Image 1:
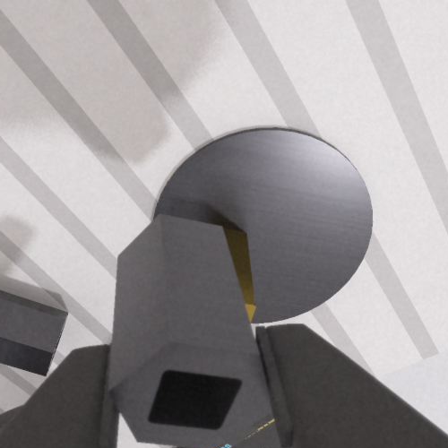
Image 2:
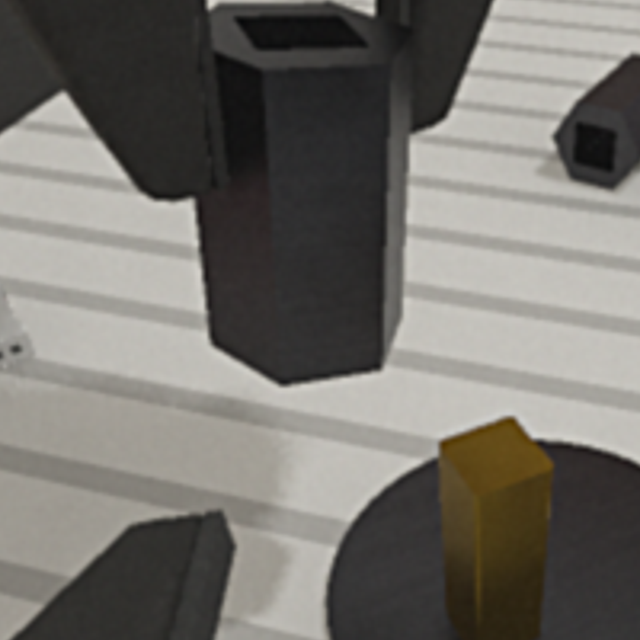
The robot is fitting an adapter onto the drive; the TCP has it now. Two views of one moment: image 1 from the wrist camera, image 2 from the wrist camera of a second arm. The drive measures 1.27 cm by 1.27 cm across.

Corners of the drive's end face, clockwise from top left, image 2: (435, 440), (512, 413), (556, 467), (475, 498)
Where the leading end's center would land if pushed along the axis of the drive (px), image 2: (319, 398)
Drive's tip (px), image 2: (495, 454)
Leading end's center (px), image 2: (309, 333)
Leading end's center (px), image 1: (177, 265)
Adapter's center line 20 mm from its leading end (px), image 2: (305, 202)
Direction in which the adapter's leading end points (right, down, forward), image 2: [-0.09, 0.77, 0.63]
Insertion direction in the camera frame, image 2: [0.00, 0.72, 0.70]
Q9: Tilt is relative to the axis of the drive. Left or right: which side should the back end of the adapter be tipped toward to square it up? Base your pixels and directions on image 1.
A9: Left
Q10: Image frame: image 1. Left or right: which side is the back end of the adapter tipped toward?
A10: Right
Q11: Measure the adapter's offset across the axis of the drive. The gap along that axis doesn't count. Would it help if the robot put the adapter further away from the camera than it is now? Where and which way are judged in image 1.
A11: Yes
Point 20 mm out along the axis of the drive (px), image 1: (231, 369)
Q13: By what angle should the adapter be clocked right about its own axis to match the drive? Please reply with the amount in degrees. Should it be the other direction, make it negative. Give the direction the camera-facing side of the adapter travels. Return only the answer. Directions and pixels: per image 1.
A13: -5
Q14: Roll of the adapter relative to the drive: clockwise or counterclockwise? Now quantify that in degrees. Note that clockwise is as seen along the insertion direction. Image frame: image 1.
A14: 5° clockwise
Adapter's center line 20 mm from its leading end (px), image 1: (184, 320)
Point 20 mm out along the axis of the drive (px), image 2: (496, 342)
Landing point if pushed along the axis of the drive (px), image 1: (180, 239)
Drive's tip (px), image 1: (228, 319)
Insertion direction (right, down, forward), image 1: [0.05, -0.64, 0.77]
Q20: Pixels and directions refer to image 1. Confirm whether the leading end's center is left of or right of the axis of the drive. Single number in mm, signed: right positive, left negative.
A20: -13.4
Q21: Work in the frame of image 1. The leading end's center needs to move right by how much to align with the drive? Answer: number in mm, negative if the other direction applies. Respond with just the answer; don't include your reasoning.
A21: 13.4
